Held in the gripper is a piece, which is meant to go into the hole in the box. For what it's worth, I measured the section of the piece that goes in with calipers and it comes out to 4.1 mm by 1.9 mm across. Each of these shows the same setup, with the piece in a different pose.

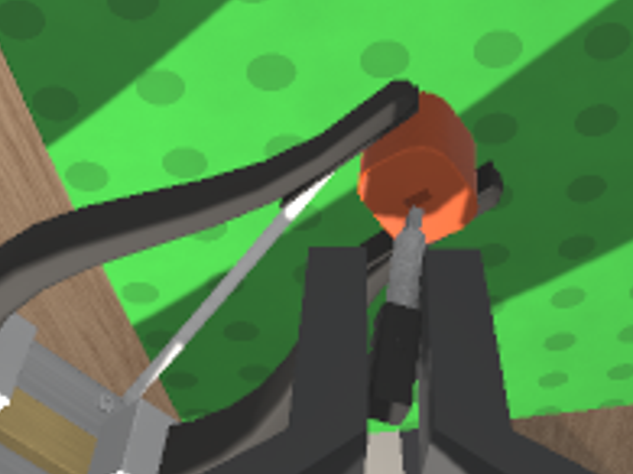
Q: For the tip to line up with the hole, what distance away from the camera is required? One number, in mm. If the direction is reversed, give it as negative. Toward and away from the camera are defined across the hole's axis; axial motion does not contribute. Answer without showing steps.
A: -2.9
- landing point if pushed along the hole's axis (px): [413, 213]

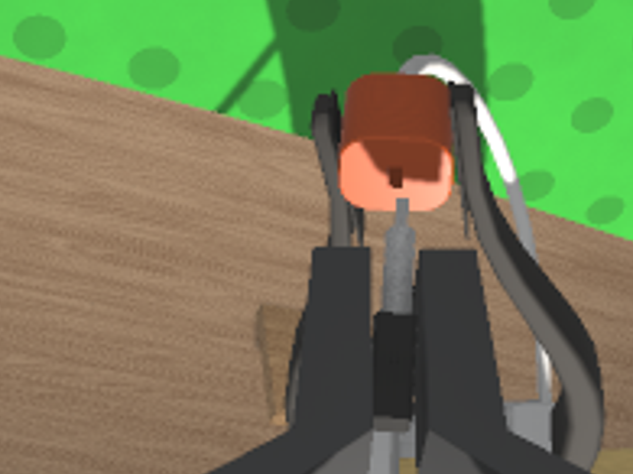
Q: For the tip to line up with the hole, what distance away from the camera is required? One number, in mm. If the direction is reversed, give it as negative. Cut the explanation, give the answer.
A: -2.2
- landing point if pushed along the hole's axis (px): [402, 188]

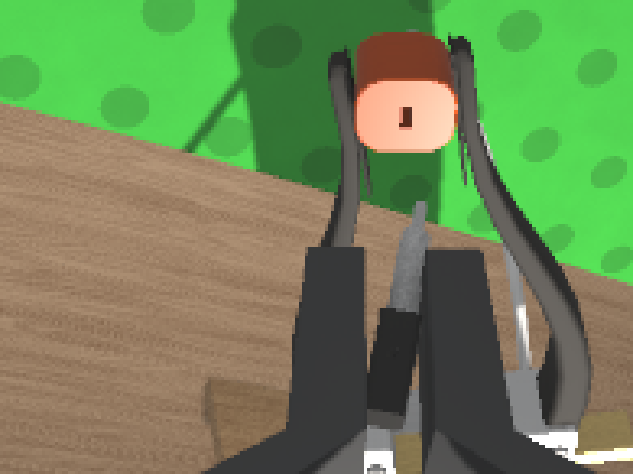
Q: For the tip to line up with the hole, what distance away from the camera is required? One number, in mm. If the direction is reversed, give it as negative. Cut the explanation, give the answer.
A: 0.2
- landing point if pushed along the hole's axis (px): [412, 116]

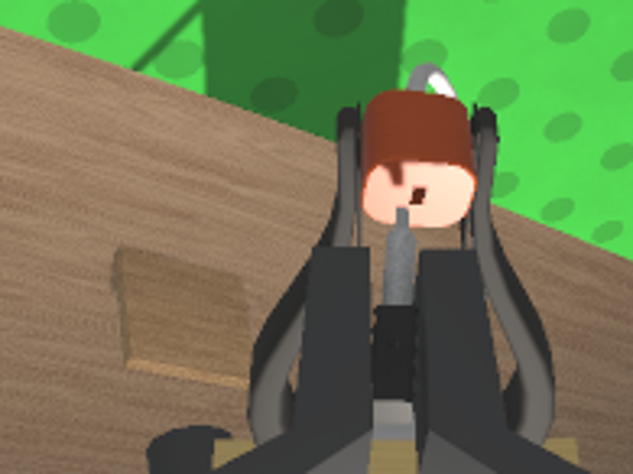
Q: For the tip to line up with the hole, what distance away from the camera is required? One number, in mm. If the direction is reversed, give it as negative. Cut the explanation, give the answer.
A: 0.5
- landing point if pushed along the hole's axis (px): [401, 194]

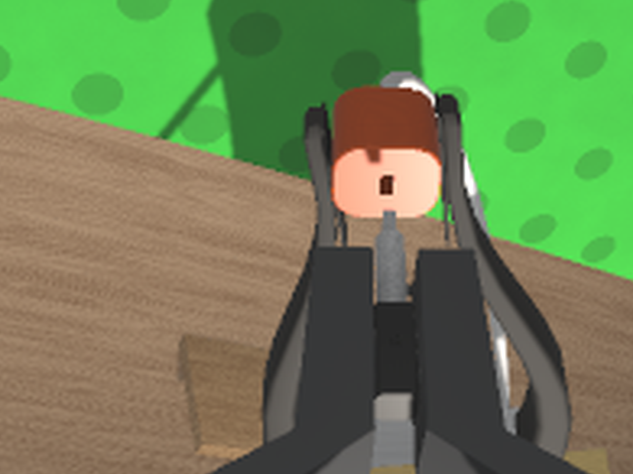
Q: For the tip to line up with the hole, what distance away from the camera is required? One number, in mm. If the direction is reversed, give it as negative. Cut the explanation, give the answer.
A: 0.0
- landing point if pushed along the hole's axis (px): [386, 185]

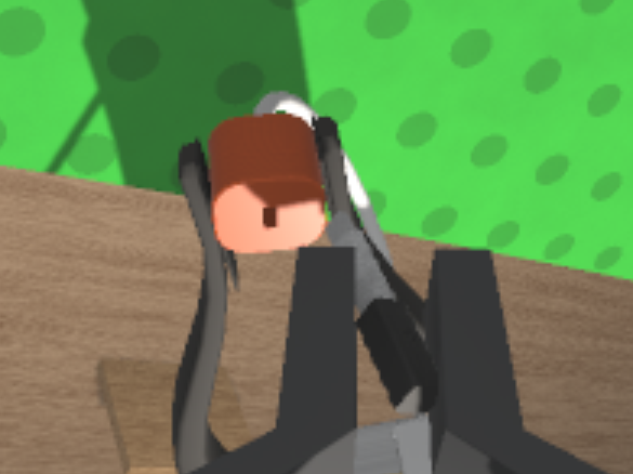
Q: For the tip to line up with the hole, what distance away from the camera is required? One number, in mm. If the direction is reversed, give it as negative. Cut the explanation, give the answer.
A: -1.4
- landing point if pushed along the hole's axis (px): [334, 214]

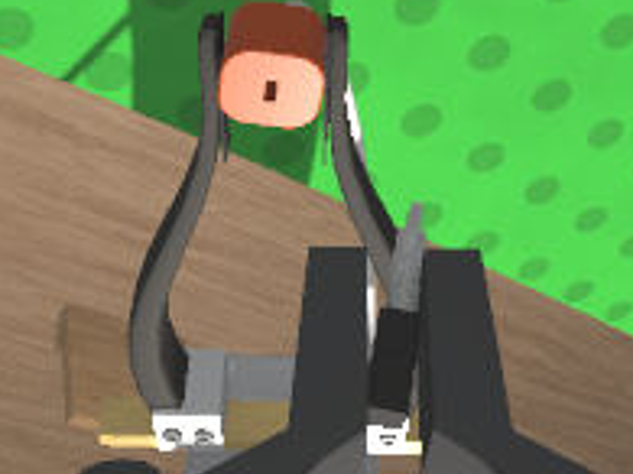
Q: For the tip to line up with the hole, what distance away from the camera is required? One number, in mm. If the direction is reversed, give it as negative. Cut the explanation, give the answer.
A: -4.7
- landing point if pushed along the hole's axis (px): [408, 113]
